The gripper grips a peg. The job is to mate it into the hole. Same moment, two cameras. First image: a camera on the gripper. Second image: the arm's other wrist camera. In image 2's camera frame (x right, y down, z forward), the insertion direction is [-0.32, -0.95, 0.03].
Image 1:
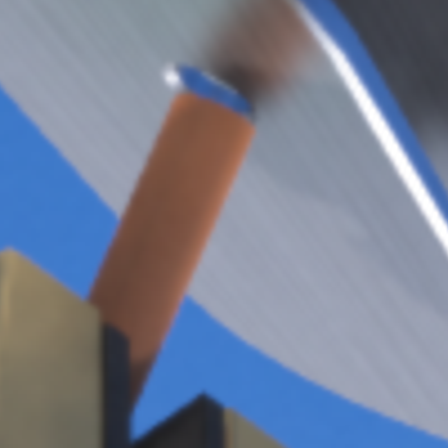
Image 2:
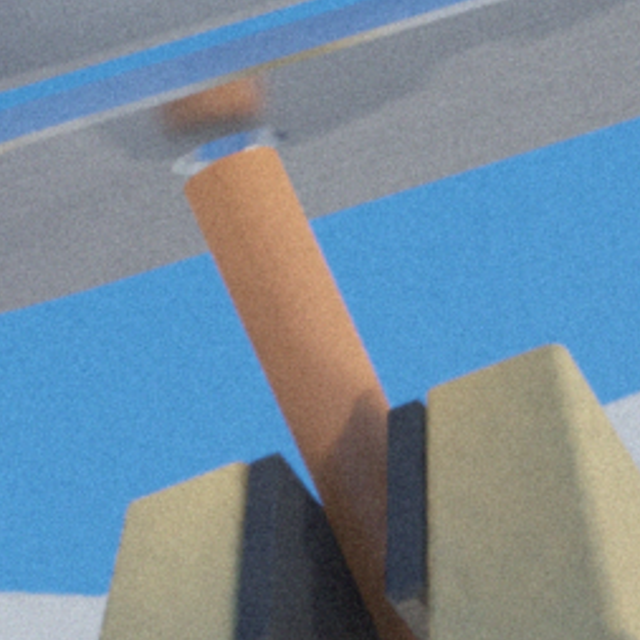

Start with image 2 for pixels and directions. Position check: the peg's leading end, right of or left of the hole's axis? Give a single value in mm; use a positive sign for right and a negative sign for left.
-0.4
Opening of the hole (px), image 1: (210, 95)
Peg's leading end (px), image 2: (229, 171)
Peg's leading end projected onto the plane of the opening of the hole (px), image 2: (221, 147)
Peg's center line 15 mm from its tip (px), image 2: (328, 393)
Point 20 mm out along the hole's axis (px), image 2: (333, 457)

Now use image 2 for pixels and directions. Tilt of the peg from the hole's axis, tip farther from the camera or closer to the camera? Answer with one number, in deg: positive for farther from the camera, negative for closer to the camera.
4

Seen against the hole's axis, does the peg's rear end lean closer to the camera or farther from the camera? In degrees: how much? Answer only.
4° closer
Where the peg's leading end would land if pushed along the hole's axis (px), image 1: (225, 96)
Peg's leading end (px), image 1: (214, 115)
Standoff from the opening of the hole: 1.5 mm

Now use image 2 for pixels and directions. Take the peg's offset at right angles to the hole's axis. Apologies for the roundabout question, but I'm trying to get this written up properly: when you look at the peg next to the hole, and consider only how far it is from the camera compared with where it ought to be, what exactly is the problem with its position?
It's too close to the camera

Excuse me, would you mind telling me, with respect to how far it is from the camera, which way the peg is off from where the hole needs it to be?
Too near the camera
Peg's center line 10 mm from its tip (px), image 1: (158, 244)
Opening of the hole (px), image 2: (229, 151)
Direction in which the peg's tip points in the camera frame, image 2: [-0.41, -0.91, 0.09]

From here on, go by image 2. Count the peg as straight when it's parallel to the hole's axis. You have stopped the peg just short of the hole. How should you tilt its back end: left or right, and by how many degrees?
Left, 5°

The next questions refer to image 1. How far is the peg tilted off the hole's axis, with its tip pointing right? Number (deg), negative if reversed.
-6

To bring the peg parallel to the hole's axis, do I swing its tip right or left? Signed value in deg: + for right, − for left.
6
